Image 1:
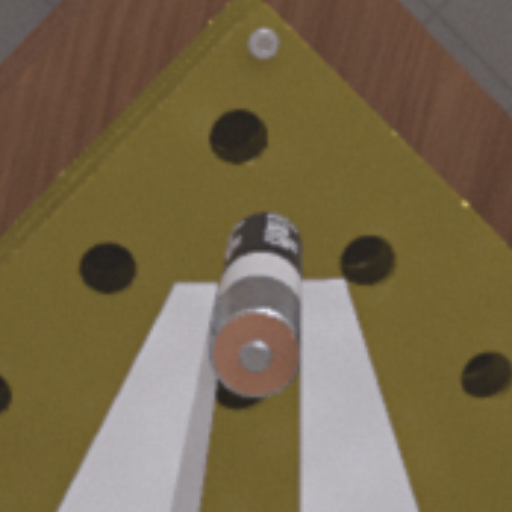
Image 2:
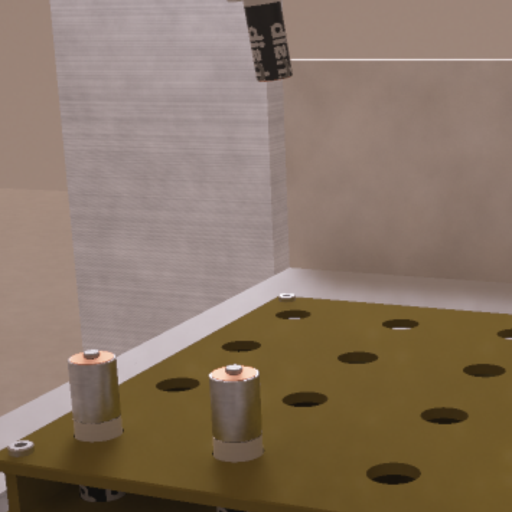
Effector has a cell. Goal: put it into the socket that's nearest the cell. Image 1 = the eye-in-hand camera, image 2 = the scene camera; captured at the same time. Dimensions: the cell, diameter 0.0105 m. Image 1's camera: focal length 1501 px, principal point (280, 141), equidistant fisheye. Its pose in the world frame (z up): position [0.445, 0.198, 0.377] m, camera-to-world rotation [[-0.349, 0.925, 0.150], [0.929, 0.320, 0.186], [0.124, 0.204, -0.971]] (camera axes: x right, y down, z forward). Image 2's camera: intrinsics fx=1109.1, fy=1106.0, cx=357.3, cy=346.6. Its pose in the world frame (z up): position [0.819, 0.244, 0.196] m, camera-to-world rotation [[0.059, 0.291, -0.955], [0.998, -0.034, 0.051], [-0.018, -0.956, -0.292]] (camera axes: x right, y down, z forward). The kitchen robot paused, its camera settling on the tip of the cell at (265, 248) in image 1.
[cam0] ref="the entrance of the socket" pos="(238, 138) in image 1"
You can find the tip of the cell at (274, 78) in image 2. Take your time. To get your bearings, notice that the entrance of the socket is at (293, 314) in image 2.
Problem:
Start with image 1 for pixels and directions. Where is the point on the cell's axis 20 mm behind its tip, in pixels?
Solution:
(261, 290)

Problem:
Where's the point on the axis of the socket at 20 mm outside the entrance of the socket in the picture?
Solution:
(250, 161)

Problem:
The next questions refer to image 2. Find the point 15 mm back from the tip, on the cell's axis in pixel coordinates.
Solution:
(265, 25)

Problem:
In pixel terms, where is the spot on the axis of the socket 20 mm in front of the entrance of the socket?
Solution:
(290, 251)

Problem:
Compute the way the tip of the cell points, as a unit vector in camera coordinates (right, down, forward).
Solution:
[0.15, 0.93, 0.34]

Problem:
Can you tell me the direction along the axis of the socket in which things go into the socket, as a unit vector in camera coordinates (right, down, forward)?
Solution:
[0.02, 0.96, 0.29]

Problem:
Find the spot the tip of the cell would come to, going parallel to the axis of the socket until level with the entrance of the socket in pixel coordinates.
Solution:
(284, 316)

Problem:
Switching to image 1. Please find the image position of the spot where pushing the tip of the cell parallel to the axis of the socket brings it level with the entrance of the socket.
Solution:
(221, 143)

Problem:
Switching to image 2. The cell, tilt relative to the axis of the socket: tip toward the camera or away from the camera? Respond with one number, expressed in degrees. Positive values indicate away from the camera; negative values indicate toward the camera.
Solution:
+2

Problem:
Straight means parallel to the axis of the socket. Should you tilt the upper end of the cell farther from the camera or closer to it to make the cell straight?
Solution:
farther

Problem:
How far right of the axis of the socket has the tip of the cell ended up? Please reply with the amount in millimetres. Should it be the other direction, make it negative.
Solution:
-3

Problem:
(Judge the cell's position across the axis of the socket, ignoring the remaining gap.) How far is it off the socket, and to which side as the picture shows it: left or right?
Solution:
3 mm to the left

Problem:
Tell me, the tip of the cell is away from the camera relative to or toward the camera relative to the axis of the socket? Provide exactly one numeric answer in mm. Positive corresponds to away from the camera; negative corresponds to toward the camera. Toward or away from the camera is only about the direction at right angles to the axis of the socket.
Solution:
-2

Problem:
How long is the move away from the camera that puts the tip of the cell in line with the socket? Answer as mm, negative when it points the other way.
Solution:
+2
